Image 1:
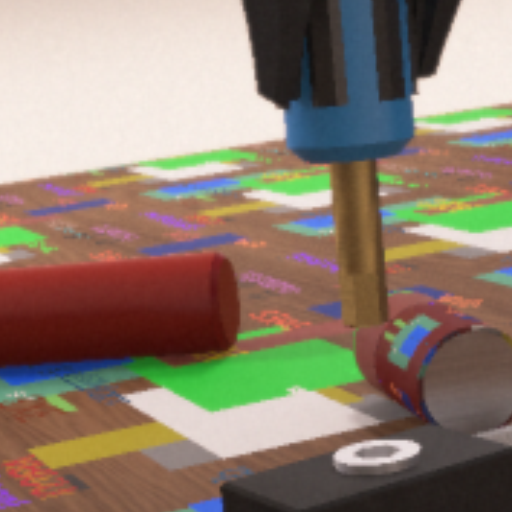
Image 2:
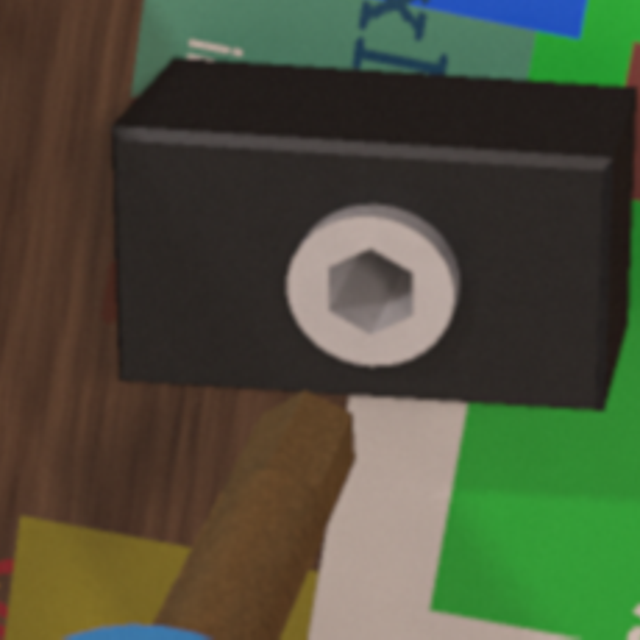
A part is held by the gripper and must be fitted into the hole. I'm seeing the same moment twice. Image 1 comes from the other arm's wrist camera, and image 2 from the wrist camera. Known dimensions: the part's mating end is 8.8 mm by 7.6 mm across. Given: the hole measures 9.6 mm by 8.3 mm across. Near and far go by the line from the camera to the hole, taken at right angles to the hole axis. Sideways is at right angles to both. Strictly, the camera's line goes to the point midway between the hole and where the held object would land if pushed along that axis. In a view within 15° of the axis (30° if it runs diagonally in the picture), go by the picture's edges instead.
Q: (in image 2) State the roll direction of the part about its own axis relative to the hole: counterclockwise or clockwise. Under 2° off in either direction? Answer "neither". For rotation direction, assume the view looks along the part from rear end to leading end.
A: Counterclockwise
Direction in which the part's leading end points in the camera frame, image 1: [0.09, 0.96, 0.27]
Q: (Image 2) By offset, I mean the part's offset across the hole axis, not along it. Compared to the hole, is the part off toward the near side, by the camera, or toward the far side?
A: Toward the near side, 3.7 mm.
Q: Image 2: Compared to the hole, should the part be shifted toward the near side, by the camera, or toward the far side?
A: Toward the far side, 3.7 mm.
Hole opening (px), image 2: (370, 291)
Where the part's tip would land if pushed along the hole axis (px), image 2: (395, 266)
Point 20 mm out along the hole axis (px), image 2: (297, 432)
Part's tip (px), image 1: (366, 324)
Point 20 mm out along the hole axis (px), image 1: (366, 348)
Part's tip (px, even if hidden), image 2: (310, 433)
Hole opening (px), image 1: (377, 451)
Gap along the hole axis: 23.7 mm
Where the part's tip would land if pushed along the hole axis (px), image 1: (379, 446)
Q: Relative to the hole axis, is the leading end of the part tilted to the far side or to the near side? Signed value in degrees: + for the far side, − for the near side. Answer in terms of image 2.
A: 2
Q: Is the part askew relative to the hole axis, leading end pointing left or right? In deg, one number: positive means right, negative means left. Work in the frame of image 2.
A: -1
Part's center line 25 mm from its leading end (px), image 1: (354, 189)
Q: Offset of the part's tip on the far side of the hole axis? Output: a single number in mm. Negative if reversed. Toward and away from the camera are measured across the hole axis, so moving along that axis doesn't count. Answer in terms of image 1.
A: 3.8
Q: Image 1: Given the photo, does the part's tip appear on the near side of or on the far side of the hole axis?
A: Far side
